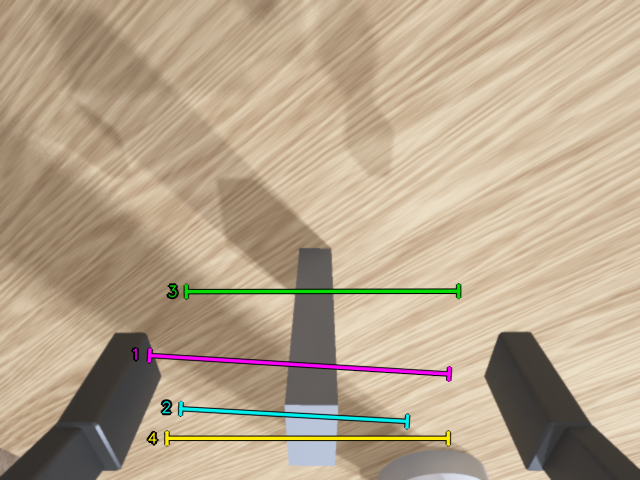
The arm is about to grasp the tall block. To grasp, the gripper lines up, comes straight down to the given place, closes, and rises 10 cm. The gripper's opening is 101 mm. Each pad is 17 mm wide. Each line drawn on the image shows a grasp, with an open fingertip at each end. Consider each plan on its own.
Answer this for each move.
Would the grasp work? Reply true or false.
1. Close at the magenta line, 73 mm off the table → true
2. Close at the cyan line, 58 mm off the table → false
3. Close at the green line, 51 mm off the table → false
